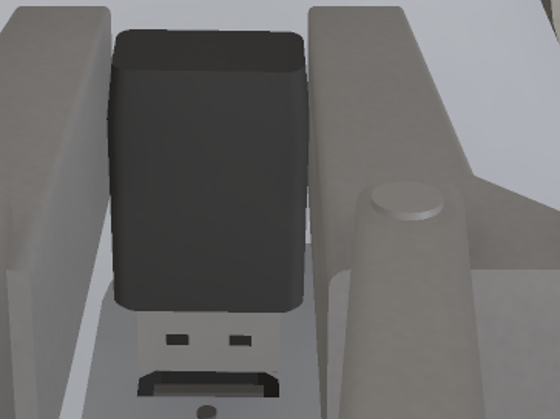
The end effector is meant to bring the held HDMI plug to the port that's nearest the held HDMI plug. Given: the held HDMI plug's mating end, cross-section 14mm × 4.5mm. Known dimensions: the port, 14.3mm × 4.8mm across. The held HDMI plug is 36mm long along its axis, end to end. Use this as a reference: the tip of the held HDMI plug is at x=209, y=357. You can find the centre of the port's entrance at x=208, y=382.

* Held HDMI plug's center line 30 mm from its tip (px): x=209, y=107
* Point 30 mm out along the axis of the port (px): x=206, y=120
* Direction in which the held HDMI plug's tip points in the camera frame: [-0.02, 0.88, 0.47]
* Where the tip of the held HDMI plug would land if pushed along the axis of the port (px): x=209, y=382
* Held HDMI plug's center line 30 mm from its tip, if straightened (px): x=207, y=92
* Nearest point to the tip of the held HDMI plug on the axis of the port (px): x=208, y=357
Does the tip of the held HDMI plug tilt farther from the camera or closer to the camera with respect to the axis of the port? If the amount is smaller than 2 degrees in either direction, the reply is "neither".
Farther
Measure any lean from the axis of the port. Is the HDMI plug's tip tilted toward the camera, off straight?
No.
